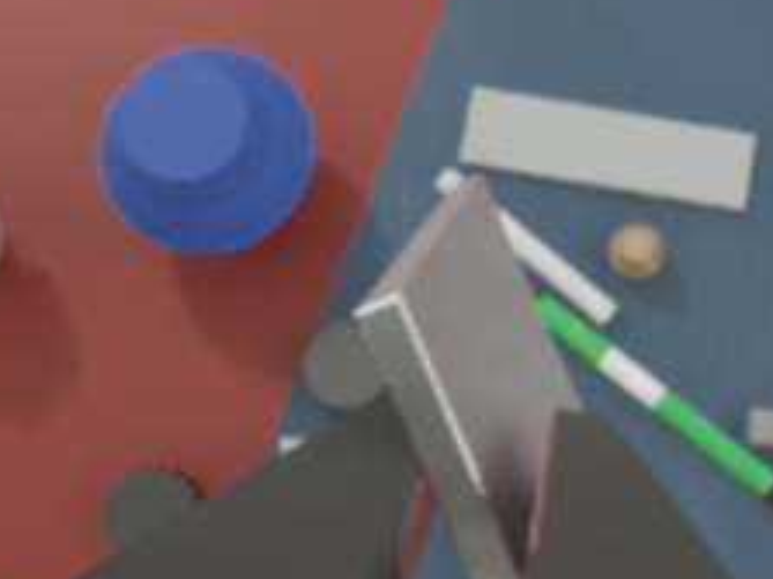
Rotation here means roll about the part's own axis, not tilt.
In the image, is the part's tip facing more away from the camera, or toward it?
Away

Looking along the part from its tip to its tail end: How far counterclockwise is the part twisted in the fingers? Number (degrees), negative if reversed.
-30.0

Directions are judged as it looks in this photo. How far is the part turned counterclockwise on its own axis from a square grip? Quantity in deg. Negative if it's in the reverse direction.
30.0

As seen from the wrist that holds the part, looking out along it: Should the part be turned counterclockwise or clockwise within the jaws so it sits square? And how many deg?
Clockwise, 30.0°
